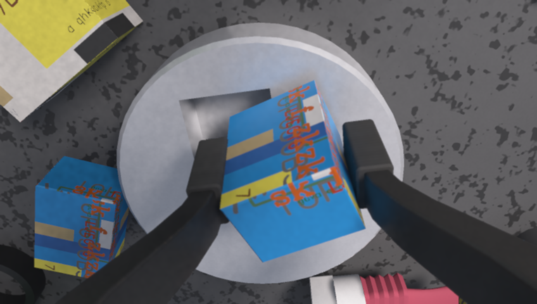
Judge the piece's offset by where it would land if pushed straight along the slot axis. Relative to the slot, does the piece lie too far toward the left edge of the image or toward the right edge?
It lies too far toward the right edge.

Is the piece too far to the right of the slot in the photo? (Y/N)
Y

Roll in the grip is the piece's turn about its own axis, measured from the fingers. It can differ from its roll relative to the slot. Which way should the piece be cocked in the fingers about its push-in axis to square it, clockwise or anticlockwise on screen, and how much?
clockwise, 17.8°

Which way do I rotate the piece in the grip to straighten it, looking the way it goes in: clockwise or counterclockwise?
clockwise

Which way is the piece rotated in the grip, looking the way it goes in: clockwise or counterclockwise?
counterclockwise

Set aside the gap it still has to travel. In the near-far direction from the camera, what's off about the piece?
It's too near the camera.

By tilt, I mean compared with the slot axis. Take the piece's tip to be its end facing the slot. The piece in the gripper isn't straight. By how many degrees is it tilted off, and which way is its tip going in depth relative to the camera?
8.7°, tip toward the camera

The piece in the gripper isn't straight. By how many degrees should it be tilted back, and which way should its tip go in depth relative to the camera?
8.7°, tip away from the camera

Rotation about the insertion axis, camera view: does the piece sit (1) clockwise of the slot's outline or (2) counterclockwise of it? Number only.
2

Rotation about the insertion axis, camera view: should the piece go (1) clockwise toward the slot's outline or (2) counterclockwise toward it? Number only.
1

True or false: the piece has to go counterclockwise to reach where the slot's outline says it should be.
False.

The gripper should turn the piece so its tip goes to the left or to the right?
So the tip goes to the right.

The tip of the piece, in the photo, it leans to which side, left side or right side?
left
